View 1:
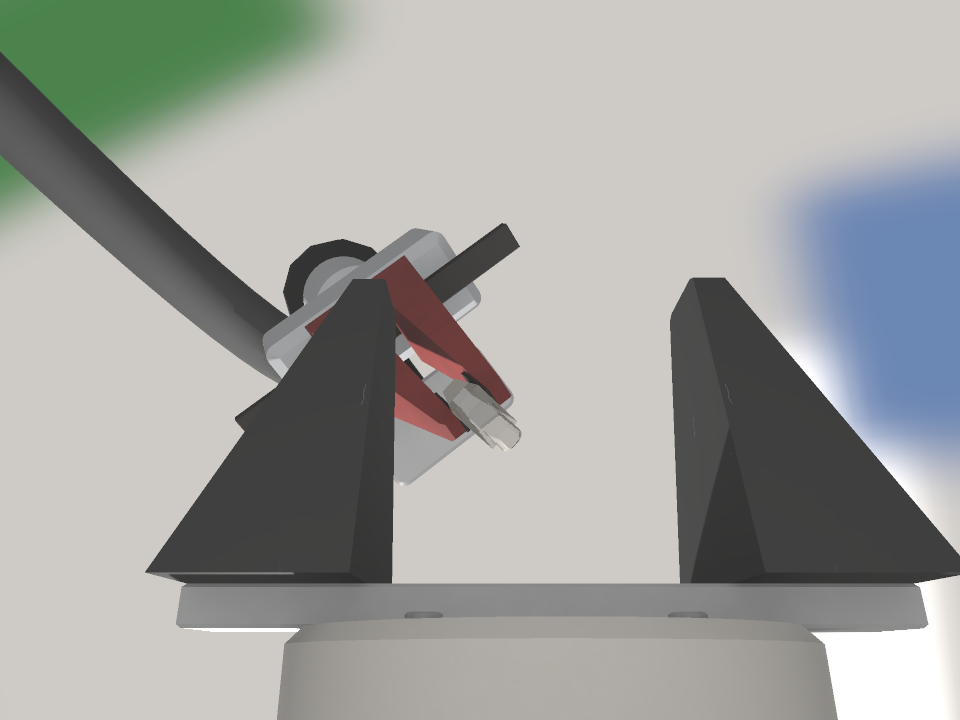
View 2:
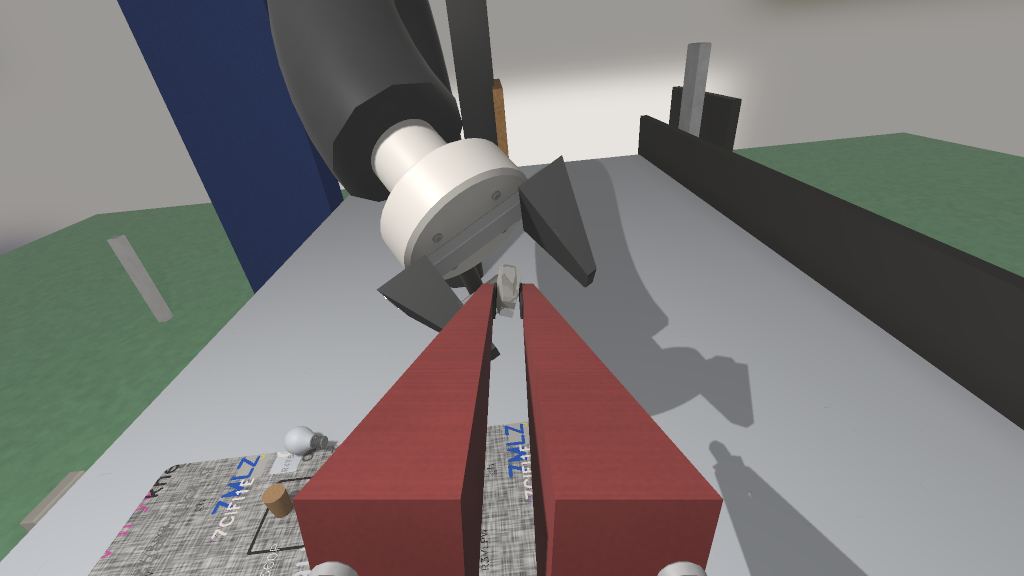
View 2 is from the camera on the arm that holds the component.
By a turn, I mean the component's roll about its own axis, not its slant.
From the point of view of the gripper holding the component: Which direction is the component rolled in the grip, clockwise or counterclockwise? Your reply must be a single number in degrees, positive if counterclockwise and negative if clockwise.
-12

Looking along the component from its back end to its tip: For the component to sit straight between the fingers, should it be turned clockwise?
No

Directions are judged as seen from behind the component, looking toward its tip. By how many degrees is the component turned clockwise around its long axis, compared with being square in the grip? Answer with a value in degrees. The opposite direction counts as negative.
12

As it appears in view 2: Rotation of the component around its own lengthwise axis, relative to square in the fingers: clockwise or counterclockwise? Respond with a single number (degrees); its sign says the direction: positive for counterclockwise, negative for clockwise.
-12
